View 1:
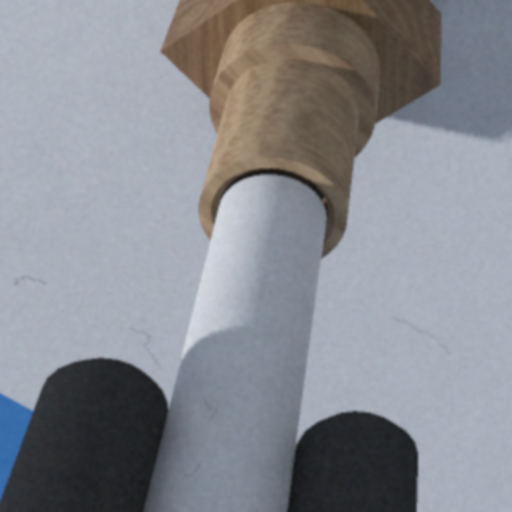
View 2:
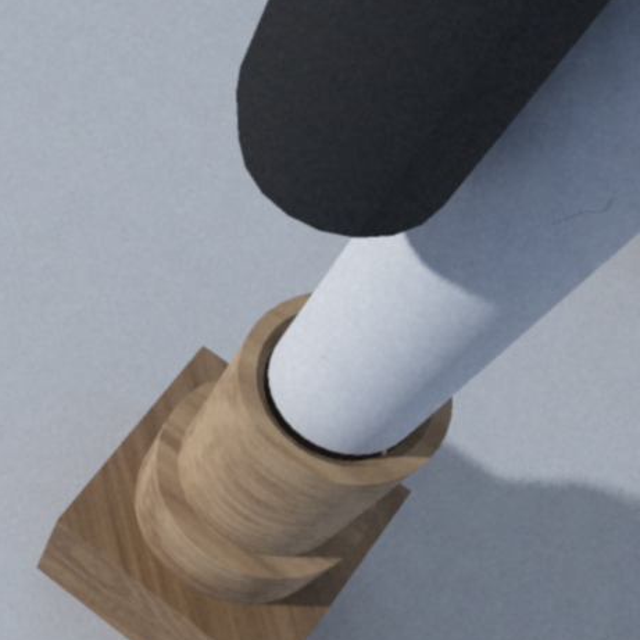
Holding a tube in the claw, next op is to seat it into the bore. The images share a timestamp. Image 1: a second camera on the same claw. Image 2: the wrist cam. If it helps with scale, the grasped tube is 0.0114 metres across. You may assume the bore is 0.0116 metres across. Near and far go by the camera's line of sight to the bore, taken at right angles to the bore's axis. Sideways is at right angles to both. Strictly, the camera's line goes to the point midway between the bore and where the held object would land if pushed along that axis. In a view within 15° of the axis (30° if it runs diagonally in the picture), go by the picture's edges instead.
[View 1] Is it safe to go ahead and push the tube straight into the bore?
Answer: Yes. It's lined up and straight, so guide it straight in.
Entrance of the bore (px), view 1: (273, 215)
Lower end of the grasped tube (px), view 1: (272, 216)
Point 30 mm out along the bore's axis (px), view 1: (223, 470)
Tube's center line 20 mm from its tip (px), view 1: (242, 372)
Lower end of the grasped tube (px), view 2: (345, 383)
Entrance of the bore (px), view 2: (345, 384)
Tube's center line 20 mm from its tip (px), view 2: (493, 219)
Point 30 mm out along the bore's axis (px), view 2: (609, 91)
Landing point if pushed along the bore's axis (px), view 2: (344, 384)
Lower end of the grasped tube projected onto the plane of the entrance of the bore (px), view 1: (272, 215)
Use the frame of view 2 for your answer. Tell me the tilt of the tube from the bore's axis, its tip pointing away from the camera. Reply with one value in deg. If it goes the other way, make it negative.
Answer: 0.0
